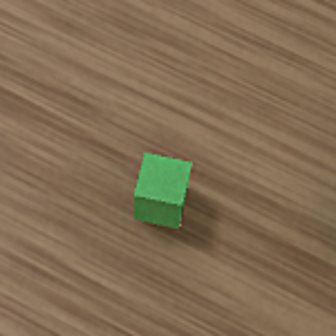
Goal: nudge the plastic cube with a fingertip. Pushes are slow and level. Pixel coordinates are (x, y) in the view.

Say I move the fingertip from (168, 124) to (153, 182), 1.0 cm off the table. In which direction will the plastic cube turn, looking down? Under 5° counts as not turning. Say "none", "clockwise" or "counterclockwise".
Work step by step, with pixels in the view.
In the view, it goes mostly down.
The center of mass is at (162, 191).
The push's line passes left of the center of mass.
Pushing down, left of the center of mass, turns it counterclockwise.
Answer: counterclockwise
